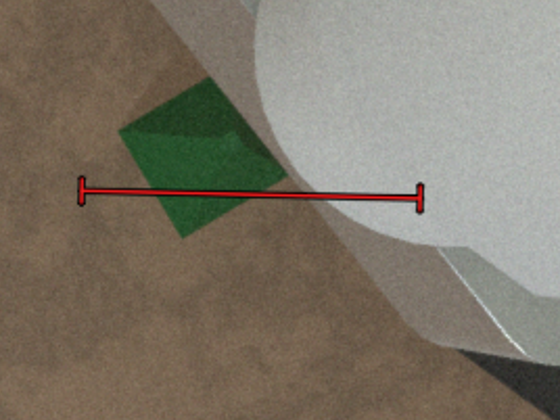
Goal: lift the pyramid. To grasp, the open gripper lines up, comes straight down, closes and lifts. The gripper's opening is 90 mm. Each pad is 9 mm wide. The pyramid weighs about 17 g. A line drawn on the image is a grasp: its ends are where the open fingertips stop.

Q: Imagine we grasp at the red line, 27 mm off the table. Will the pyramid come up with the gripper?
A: No.
